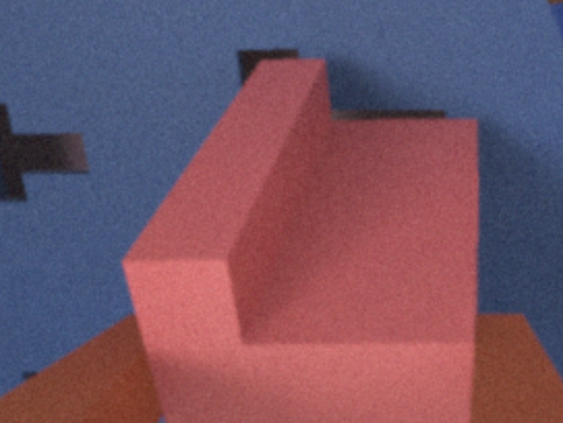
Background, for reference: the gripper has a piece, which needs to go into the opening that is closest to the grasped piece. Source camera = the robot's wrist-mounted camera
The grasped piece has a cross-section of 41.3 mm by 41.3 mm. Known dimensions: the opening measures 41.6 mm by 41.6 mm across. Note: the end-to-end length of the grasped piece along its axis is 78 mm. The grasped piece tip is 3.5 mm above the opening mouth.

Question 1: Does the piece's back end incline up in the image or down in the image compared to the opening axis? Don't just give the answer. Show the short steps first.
Tip at x=377, y=159
50 mm back along its center line: x=345, y=285
If it were straight, that would be at x=329, y=232
The difference has a component of 54.5 px down in the image
At about 6.11 px/mm, that's 54.5 / 6.11 = 8.9 mm
Its back end leans asin(8.9 / 50) = 10° that way, so its tip points up in the image
=> Down

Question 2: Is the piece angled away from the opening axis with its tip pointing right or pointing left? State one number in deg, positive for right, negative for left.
-2

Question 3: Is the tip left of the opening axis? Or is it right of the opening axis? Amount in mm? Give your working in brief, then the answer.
Tip at x=377, y=159, opening at x=347, y=152
Gap along the axis ≈ 3.5 mm
Pushed straight in, it lands at x=379, y=155
Its miss has a component of 31.8 px right
Scale that way ≈ 4.76 px/mm
Offset = 31.8 / 4.76 = 6.7 mm
=> 6.7 mm right
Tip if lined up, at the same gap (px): x=344, y=155
